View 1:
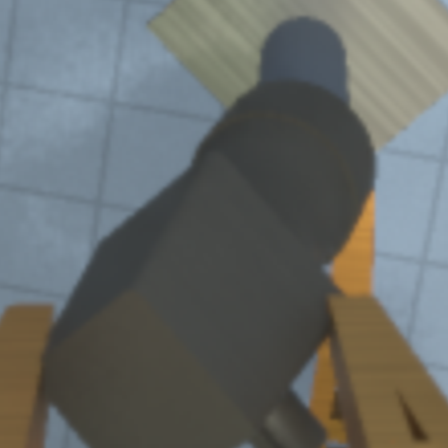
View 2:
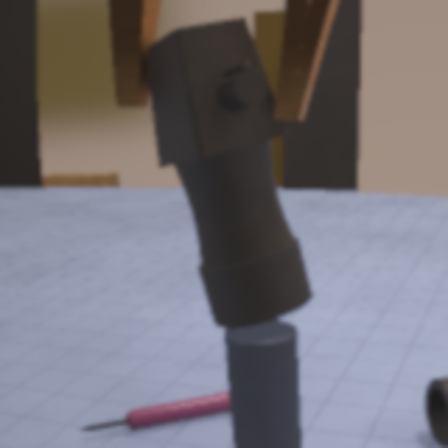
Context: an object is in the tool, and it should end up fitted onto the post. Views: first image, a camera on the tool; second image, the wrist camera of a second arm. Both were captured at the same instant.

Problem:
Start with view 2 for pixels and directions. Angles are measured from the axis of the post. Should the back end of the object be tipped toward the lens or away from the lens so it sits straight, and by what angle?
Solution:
Toward the lens, 3°
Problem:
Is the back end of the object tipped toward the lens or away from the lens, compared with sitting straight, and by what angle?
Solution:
Away from the lens, 3°
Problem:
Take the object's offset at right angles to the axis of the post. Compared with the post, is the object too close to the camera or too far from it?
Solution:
Too far
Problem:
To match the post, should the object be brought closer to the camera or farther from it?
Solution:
Closer
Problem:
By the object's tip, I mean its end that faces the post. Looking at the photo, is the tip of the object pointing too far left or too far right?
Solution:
It's pointing too far right.
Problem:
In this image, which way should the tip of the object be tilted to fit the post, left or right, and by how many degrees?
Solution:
Left, 13 degrees
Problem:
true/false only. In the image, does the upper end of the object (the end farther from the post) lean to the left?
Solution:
true
